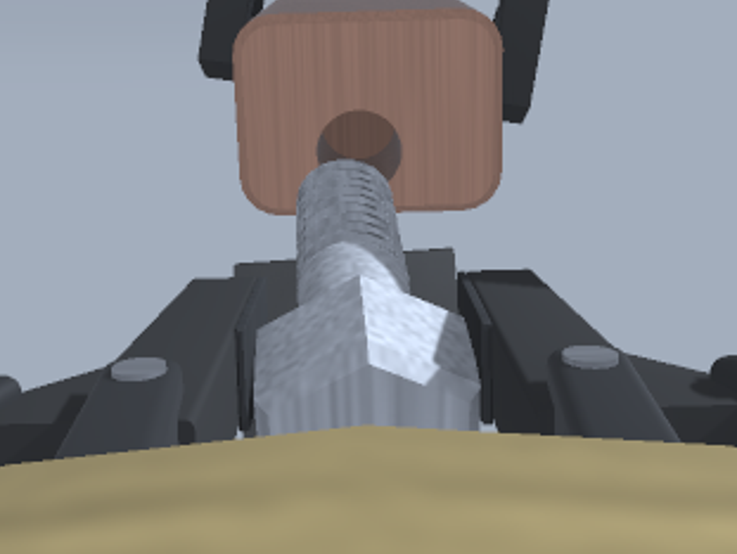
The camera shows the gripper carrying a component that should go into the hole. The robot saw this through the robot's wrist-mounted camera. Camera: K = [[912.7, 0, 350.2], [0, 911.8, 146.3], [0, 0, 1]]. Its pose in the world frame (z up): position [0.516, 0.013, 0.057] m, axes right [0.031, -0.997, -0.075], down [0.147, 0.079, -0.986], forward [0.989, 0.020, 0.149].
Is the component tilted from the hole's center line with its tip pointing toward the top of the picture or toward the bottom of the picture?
up
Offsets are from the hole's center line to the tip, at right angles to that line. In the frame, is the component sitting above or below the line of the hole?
Below
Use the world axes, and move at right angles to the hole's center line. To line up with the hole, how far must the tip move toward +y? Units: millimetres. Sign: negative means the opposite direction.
-2.8
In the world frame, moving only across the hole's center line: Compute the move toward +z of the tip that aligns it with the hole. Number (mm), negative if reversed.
0.6
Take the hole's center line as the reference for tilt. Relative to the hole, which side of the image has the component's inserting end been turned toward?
Left
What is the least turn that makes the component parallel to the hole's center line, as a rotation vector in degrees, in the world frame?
[1, 15, -2]
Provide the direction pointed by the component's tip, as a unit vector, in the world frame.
[0.81, 0.04, 0.59]
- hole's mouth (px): (359, 152)
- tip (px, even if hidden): (343, 199)
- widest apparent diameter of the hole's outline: 85 px
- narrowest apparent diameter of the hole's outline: 82 px
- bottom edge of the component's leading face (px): (343, 236)
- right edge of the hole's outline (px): (401, 152)
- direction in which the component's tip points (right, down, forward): [-0.06, -0.46, 0.89]
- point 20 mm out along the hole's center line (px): (360, 178)
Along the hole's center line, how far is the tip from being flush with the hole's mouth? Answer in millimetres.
Hard to tell from nearly end-on: roughly 14 to 33 mm. A look from the side would settle it.
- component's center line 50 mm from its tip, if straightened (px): (339, 326)
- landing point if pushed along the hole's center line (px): (345, 156)
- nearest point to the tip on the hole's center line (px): (360, 194)
